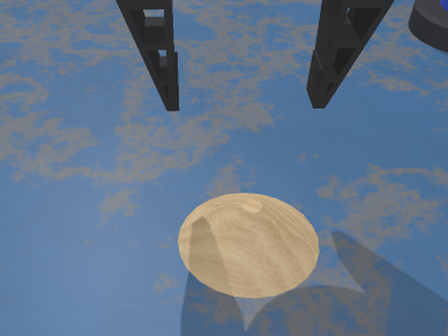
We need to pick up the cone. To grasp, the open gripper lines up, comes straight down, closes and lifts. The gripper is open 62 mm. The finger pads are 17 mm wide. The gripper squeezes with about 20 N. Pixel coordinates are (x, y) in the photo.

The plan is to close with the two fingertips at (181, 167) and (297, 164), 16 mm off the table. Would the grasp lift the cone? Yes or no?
No
